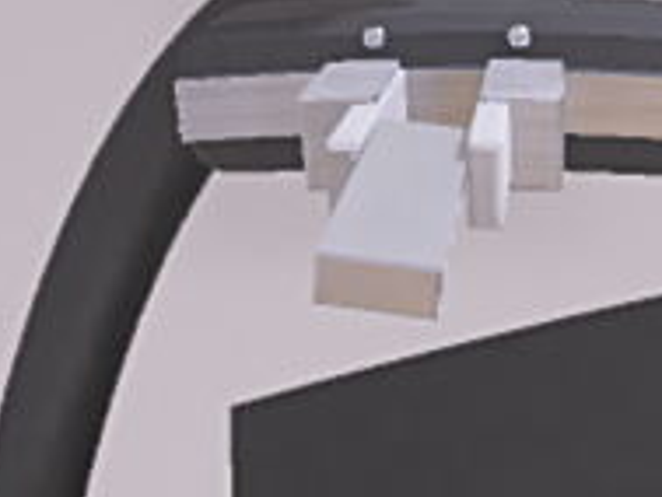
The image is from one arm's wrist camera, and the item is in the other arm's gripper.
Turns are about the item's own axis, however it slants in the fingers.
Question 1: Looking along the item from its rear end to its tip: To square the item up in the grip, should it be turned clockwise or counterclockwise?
clockwise
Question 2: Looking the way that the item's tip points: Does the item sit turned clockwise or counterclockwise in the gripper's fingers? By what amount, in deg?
counterclockwise, 8°
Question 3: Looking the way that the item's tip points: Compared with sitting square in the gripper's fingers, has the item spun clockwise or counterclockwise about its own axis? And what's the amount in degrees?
counterclockwise, 8°
